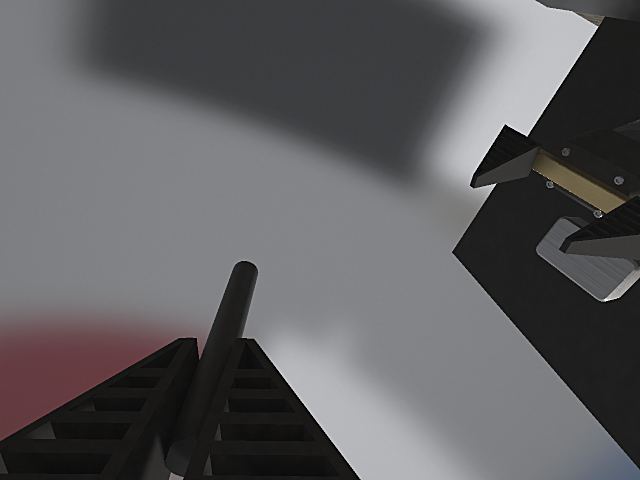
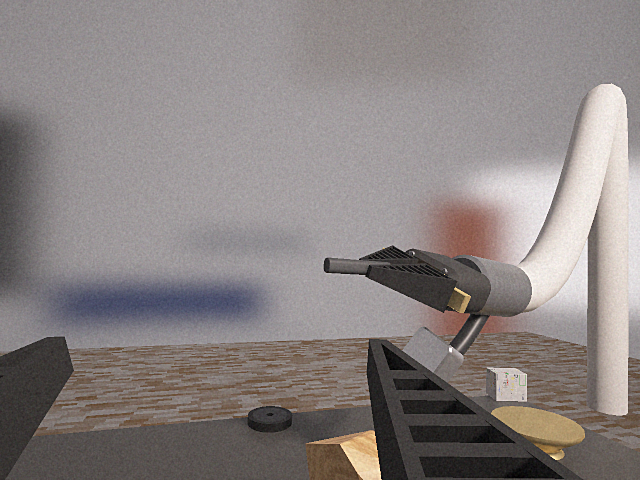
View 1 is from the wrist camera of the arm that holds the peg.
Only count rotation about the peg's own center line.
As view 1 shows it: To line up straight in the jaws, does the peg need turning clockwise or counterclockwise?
Counterclockwise
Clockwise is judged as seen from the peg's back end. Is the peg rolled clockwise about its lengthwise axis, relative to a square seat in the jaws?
Yes
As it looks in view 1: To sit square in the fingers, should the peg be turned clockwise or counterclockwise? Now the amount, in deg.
Counterclockwise, 21°
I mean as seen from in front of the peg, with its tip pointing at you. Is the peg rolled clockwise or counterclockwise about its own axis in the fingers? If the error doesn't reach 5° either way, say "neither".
Counterclockwise
